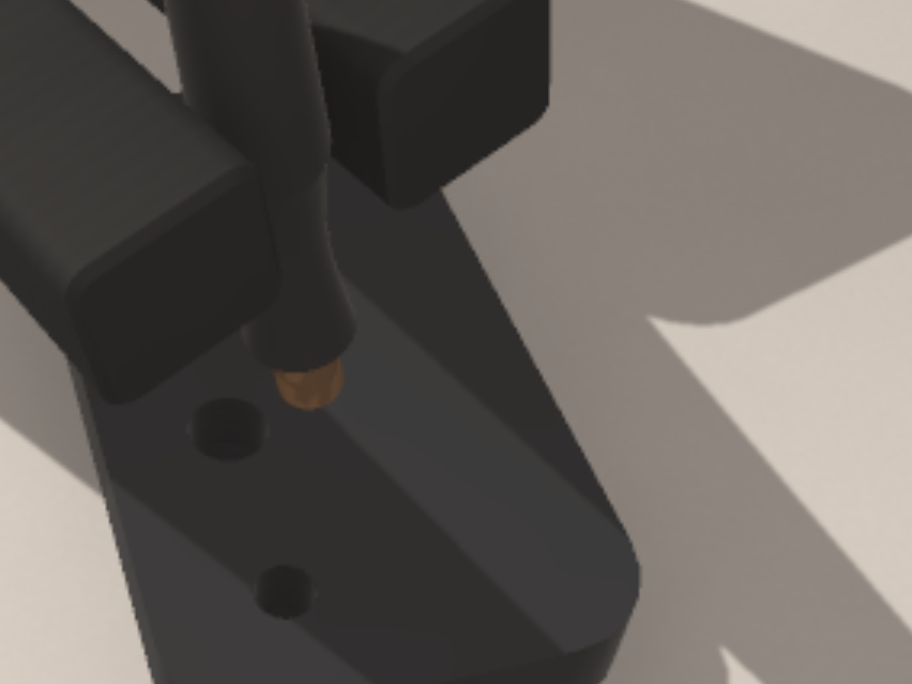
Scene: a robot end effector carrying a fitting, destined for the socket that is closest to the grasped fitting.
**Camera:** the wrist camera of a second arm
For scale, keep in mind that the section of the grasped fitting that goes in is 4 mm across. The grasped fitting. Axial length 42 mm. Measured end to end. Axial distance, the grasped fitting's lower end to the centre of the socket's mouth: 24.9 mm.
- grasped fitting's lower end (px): (310, 382)
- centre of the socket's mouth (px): (284, 591)
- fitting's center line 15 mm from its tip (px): (279, 225)
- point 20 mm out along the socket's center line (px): (295, 421)
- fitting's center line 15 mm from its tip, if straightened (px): (324, 202)
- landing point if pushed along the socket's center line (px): (293, 601)
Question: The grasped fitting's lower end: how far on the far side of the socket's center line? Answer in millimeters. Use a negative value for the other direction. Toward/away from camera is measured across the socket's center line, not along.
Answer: -0.8
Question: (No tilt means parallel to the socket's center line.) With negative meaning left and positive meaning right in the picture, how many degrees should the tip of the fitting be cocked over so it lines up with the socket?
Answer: -9°
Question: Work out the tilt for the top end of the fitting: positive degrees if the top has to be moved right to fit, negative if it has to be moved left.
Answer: +9°
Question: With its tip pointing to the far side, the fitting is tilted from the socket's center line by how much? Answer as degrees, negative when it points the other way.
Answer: 6
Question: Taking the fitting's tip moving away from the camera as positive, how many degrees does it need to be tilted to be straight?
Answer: -6°
